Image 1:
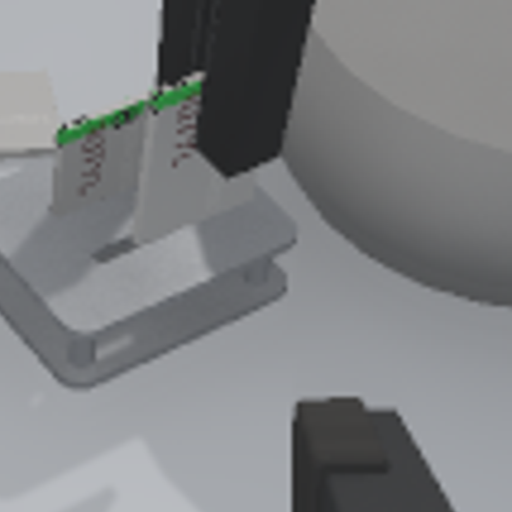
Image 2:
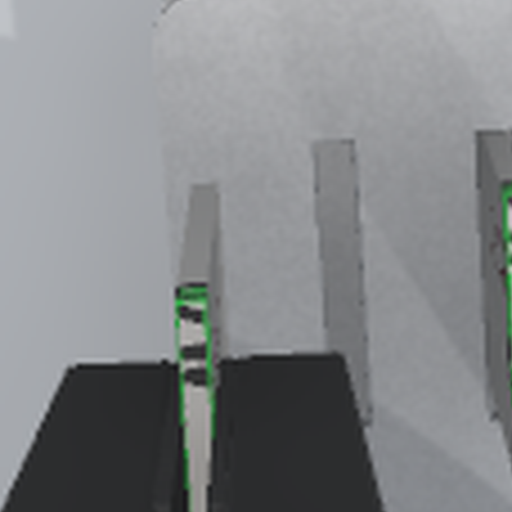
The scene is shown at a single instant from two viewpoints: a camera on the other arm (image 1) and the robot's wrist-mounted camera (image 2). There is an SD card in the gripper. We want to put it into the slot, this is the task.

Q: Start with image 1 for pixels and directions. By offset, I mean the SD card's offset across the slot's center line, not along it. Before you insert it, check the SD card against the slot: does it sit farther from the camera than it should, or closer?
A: Closer

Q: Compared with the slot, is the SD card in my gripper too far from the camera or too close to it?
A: It's too close to the camera.

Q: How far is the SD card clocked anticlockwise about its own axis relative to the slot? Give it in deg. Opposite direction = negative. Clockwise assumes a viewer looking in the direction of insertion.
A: -1

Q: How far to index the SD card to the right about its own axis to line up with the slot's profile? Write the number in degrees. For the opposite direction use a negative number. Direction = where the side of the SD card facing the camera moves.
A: 1

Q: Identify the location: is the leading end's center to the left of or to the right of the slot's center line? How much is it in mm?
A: 6.5 mm right

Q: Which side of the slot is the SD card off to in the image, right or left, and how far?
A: Right, 6.5 mm
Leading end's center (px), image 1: (192, 219)
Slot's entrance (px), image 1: (152, 232)
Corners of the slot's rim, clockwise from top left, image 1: (89, 252), (203, 203), (214, 213), (100, 263)
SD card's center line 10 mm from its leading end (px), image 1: (199, 175)
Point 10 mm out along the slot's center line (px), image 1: (158, 191)
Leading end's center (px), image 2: (214, 328)
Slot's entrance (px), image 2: (343, 287)
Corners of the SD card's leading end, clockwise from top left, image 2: (191, 183), (218, 181), (236, 468), (210, 469)
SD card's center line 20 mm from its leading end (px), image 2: (207, 412)
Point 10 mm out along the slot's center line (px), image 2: (346, 320)
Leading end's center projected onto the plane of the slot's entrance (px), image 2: (218, 287)
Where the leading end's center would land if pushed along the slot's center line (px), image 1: (184, 270)
